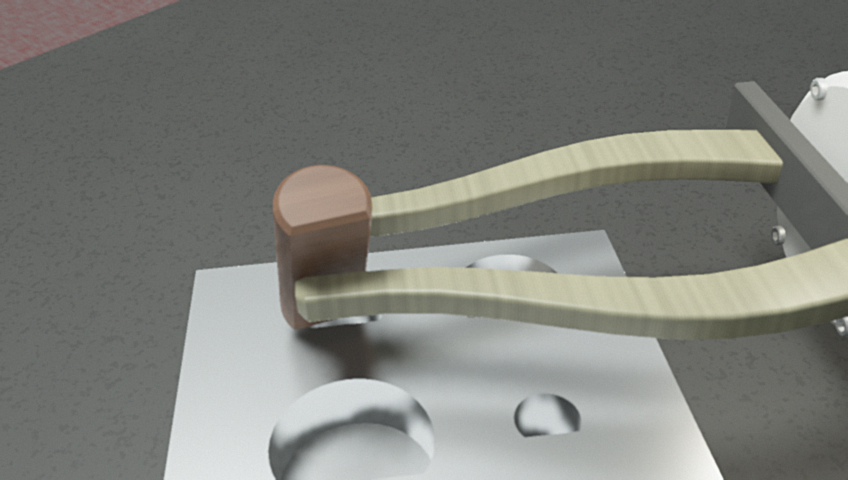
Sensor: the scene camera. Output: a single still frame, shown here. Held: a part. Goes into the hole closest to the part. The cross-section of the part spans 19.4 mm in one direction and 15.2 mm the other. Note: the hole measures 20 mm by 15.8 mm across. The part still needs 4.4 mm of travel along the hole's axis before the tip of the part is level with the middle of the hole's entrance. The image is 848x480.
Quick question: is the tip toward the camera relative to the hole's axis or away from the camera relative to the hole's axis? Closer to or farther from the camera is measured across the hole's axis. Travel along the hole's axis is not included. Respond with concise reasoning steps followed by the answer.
Tip at (321, 303), hole at (343, 307)
Gap along the axis ≈ 4.4 mm
Pushed straight in, it lands at (323, 317)
Its miss has a component of 6.8 px toward the camera
Scale that way ≈ 2.8 px/mm
Offset = 6.8 / 2.8 = 2.4 mm
Final answer: toward

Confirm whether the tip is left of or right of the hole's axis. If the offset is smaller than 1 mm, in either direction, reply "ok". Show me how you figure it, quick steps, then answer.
Tip at (321, 303), hole at (343, 307)
Gap along the axis ≈ 4.4 mm
Pushed straight in, it lands at (323, 317)
Its miss has a component of 20.9 px left
Scale that way ≈ 4.2 px/mm
Offset = 20.9 / 4.2 = 5.0 mm
Final answer: left

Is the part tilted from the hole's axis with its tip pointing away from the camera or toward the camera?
away

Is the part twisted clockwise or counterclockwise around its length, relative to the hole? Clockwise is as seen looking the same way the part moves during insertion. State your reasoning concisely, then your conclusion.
Across its tip, its midline runs from (286, 312) to (356, 295)
Matched to the hole, that would run from (285, 305) to (357, 302)
So it's rolled about 13° counterclockwise
Final answer: counterclockwise

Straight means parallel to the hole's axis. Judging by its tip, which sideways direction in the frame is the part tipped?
Left

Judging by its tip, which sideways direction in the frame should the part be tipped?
Right

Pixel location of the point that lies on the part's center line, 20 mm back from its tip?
(322, 259)

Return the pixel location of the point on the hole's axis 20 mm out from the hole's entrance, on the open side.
(335, 242)

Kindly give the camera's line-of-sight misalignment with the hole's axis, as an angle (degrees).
48

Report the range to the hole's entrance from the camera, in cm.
20.6 cm

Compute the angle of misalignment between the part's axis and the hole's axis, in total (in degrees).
21
